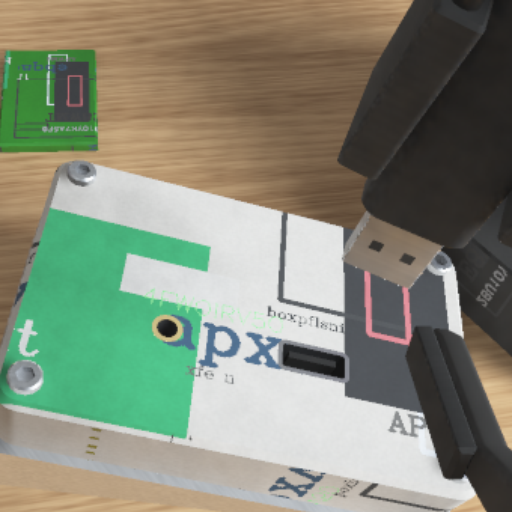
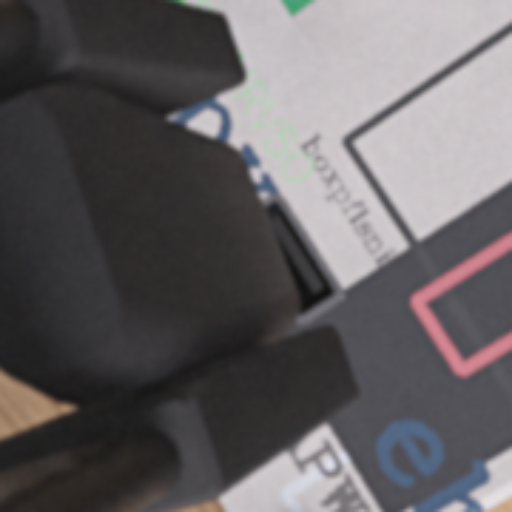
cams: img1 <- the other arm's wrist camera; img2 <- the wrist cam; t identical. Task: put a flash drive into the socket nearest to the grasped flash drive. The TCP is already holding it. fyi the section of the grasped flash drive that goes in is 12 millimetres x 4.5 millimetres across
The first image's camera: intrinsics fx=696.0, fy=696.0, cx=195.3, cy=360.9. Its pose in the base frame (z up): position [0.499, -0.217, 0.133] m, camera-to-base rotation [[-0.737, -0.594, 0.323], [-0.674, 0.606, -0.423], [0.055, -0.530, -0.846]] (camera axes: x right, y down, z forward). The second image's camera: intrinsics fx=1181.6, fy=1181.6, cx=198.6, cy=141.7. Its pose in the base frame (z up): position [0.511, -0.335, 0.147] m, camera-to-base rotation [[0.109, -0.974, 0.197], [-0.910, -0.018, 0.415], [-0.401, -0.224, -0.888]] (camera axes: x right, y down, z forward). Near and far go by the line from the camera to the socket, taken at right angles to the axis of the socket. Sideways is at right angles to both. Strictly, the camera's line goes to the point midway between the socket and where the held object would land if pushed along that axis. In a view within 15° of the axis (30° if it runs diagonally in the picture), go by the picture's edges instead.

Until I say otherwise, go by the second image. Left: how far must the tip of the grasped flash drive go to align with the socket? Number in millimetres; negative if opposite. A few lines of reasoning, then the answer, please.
Tip at (254, 248), socket at (288, 257)
Gap along the axis ≈ 25.5 mm
Pushed straight in, it lands at (316, 247)
Its miss has a component of 27.9 px right
Scale that way ≈ 8.71 px/mm
Offset = 27.9 / 8.71 = 3.2 mm
=> 3.2

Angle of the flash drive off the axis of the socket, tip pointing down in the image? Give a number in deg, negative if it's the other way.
1

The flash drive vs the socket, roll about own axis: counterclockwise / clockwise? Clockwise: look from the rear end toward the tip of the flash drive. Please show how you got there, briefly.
Across its tip, its midline runs from (231, 188) to (277, 311)
Matched to the socket, that would run from (220, 194) to (289, 305)
So it's rolled about 12° clockwise
=> clockwise

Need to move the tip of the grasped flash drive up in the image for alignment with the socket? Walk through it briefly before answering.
Tip at (254, 248), socket at (288, 257)
Gap along the axis ≈ 25.5 mm
Pushed straight in, it lands at (316, 247)
Its miss has a component of 10.4 px up in the image
Scale that way ≈ 8.95 px/mm
Offset = 10.4 / 8.95 = 1.2 mm
=> no
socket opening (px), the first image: (313, 361)
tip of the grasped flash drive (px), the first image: (376, 266)
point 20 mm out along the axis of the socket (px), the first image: (358, 301)
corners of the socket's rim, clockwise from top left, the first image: (283, 342), (344, 356), (345, 379), (281, 365)
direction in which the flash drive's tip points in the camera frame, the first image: [-0.25, 0.54, 0.80]
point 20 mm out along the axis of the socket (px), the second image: (237, 260)
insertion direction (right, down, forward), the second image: [0.31, 0.08, 0.95]
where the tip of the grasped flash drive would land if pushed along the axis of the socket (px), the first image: (317, 347)

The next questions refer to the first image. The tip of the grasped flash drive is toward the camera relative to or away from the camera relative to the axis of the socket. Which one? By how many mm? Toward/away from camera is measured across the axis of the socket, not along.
3.3 mm away
